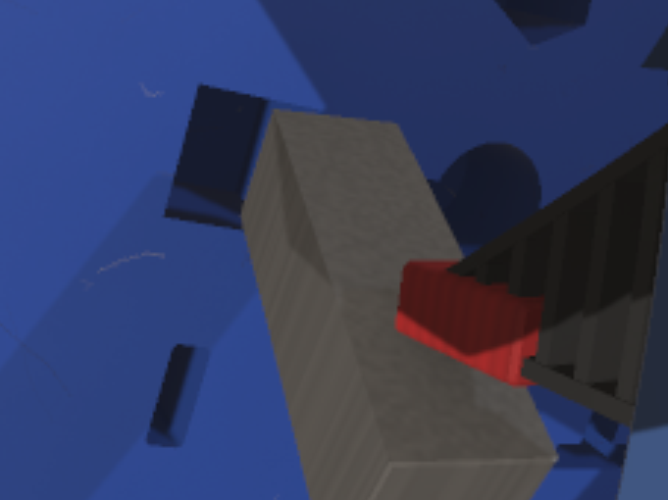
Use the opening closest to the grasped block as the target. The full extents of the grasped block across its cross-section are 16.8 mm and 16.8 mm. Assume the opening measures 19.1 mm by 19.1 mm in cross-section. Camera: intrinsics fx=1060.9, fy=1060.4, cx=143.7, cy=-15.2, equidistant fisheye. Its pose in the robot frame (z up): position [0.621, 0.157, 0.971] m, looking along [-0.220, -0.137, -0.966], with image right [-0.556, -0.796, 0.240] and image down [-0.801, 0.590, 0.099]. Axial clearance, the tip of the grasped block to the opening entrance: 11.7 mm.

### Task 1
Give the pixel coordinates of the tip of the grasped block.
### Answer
(317, 168)

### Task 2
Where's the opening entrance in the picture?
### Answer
(244, 163)

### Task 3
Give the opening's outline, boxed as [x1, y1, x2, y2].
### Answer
[163, 83, 323, 238]

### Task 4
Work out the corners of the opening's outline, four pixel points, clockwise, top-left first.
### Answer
(198, 83), (323, 110), (287, 238), (163, 217)

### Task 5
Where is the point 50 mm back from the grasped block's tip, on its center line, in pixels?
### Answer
(425, 471)

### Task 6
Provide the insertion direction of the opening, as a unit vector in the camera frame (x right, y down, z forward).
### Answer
[-0.24, -0.10, 0.97]

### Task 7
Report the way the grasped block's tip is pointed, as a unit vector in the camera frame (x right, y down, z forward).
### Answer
[-0.08, -0.44, 0.90]

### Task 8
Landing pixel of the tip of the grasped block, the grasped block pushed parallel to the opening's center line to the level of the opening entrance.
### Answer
(284, 147)

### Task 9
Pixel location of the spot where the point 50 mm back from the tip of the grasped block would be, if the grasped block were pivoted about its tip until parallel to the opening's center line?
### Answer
(534, 310)

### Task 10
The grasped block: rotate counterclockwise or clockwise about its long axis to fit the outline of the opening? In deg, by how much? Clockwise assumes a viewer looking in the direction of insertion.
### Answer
clockwise, 7 degrees

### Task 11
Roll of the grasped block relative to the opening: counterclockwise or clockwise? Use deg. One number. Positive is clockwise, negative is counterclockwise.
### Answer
-7

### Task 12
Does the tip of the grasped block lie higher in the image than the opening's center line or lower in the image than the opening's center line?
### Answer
higher

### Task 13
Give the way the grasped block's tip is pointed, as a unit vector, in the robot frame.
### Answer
[0.20, -0.32, -0.93]

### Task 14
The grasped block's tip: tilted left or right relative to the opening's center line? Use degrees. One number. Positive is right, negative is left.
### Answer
9

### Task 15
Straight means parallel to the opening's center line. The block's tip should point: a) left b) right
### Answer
a

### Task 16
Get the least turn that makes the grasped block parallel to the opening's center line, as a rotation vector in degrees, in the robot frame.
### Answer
[19, 11, 0]

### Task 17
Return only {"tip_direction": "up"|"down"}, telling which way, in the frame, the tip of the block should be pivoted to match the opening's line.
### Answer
{"tip_direction": "down"}

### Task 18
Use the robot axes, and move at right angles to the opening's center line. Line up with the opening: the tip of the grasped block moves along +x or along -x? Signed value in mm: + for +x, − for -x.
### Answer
2

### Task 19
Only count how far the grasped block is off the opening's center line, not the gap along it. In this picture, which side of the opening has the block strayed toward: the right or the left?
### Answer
It has strayed toward the right.

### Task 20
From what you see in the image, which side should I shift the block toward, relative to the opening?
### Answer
The left

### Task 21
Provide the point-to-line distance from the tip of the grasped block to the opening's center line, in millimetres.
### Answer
6 mm
